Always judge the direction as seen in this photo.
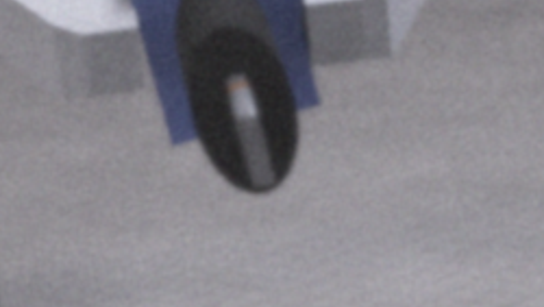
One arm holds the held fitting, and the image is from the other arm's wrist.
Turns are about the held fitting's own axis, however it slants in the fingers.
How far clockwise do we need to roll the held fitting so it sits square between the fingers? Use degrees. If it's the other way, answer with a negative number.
+8.1
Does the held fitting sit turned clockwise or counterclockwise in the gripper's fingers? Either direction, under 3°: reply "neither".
Counterclockwise
